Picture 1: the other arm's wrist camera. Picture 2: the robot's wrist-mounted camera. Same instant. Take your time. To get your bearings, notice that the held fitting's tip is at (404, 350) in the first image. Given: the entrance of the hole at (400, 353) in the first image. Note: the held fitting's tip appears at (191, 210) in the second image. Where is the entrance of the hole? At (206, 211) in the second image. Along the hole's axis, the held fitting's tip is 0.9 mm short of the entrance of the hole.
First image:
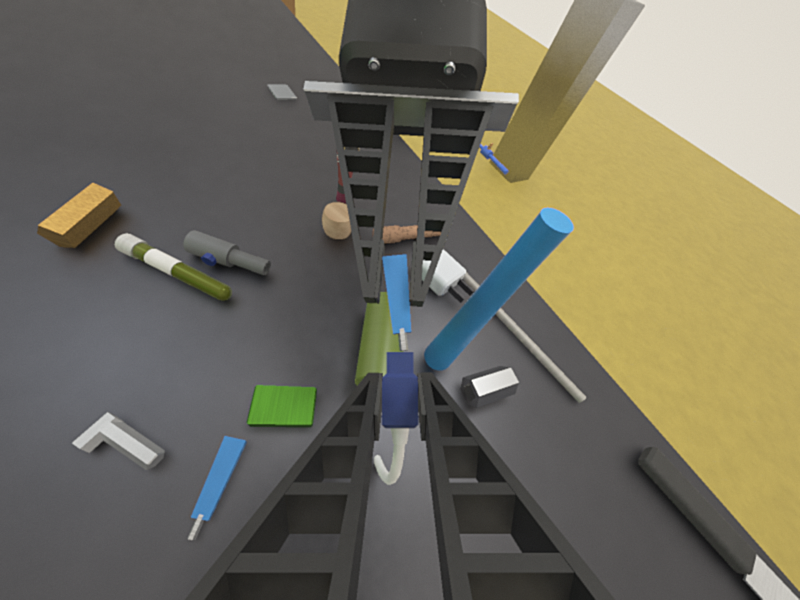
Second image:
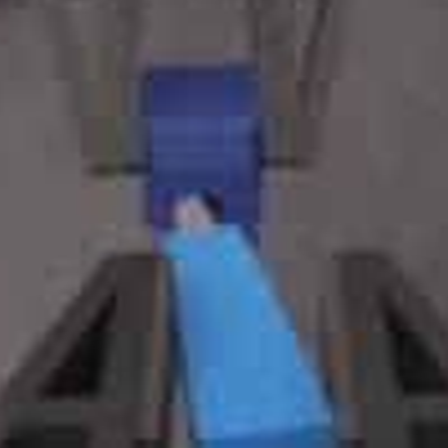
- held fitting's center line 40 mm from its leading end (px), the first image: (394, 259)
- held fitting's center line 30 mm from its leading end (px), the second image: (241, 372)
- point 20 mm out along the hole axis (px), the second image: (218, 311)
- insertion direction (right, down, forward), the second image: [-0.06, -0.27, 0.96]
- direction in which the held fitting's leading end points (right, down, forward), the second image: [-0.16, -0.27, 0.95]
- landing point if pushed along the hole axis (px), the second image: (191, 206)
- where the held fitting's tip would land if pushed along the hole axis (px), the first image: (404, 352)
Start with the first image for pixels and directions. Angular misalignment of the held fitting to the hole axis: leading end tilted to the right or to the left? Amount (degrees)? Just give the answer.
right, 6°
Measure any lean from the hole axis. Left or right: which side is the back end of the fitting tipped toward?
Left
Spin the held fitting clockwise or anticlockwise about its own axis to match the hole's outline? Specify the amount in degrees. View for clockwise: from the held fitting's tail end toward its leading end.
Can't tell exactly from this view: somewhere between 21° clockwise and 13° anticlockwise. I'd look again from closer, or from another side.
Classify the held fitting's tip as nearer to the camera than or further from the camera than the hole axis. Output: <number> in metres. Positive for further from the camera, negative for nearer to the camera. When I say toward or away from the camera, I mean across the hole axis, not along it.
-0.0006
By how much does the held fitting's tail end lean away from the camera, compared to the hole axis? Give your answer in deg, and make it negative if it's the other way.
0
